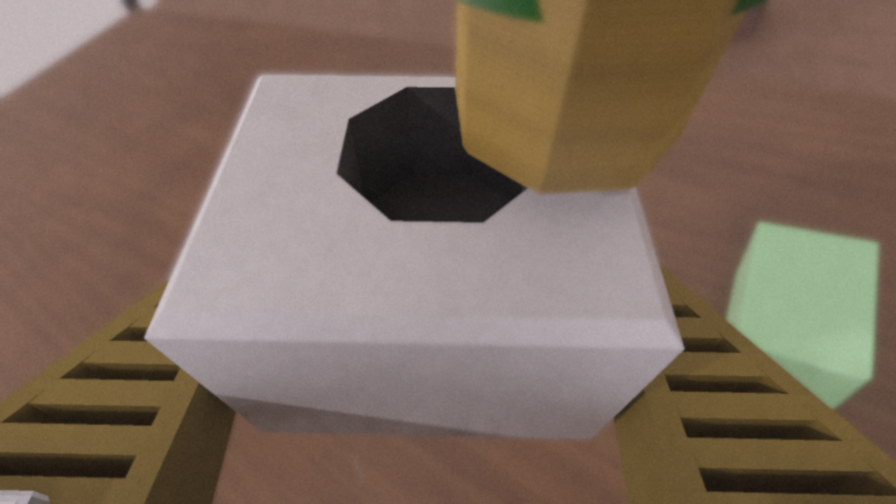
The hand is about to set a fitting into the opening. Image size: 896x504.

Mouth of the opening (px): [440, 146]
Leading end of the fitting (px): [560, 120]
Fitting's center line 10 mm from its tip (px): [584, 26]
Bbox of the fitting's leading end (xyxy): [461, 63, 665, 193]
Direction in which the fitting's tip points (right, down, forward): [0.00, 0.58, 0.82]
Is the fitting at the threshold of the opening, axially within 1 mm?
No
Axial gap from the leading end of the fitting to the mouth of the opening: 3.9 mm
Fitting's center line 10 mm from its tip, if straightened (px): [584, 26]
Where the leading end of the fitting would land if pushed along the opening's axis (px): [553, 148]
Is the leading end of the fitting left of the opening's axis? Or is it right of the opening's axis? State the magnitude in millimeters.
Right, 12.7 mm
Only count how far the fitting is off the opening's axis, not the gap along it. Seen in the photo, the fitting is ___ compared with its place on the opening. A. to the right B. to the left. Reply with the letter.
A
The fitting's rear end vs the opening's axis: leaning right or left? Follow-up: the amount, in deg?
0 deg
